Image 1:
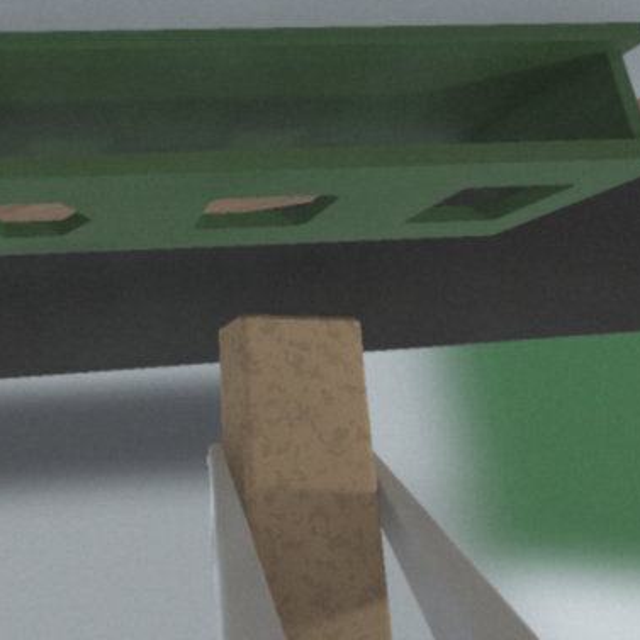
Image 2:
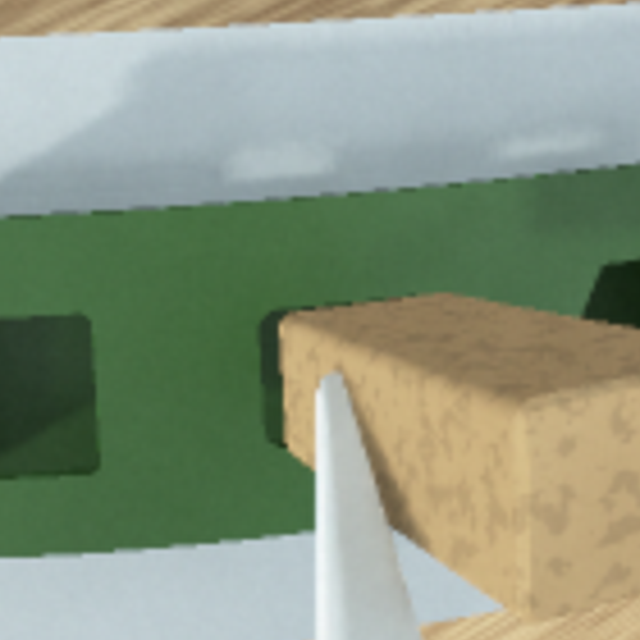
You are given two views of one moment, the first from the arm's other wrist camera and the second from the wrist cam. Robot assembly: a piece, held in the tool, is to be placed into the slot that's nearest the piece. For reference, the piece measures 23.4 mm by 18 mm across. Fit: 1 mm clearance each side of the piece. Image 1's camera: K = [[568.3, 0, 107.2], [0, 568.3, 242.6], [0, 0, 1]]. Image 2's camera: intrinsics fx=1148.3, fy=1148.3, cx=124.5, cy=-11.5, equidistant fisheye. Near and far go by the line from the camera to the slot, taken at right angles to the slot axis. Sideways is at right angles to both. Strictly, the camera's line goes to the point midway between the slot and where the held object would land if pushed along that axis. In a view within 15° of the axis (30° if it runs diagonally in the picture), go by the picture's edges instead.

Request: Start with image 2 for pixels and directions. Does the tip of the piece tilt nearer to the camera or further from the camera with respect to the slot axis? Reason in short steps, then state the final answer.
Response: If it were straight, the piece would be seen about 18° from end-on
It's seen about 23° from end-on
Its back end leans 23 - 18 = 5° further from the camera, so its tip points nearer to the camera
=> nearer
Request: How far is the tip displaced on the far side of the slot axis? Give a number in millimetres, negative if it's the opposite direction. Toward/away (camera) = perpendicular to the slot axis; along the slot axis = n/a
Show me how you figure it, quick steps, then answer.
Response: Image 2: tip at x=372, y=373, slot at x=349, y=371
Image 1: tip at x=284, y=323, slot at x=262, y=213
Let g be the gap along the axis, d the offset away from image 2's camera, and s the offset downward in image 2
s ≈ -1.2 mm
In image 2 it looks 2.6 mm out along the axis: 0.3 g + 0.96 d + 0.01 s = 2.6
In image 1 it looks 22.5 mm out along the axis: 0.96 g - 0.23 d - 0.17 s = 22.5
Solving: g = 22.2 mm, d = -4.2 mm
=> -4.2
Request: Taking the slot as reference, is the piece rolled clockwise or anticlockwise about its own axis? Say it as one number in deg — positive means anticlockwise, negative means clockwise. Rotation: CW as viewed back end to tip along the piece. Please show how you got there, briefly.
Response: Across its tip, its midline runs from x=368, y=308 to x=375, y=436
Matched to the slot, that would run from x=369, y=308 to x=374, y=436
So it's rolled about 1° anticlockwise
=> 1
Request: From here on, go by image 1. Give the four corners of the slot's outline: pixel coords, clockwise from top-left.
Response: x=212, y=199, x=344, y=194, x=303, y=225, x=191, y=230
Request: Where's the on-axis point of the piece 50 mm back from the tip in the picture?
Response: x=303, y=606
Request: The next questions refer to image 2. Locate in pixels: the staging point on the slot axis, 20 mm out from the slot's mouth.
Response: x=390, y=393
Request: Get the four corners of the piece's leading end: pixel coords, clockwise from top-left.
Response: x=283, y=319, x=448, y=297, x=455, y=422, x=291, y=449
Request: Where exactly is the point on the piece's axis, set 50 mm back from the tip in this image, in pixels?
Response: x=582, y=459
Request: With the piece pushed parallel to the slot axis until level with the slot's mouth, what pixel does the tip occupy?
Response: x=328, y=351
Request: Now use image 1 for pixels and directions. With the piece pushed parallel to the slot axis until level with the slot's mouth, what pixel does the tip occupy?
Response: x=270, y=218
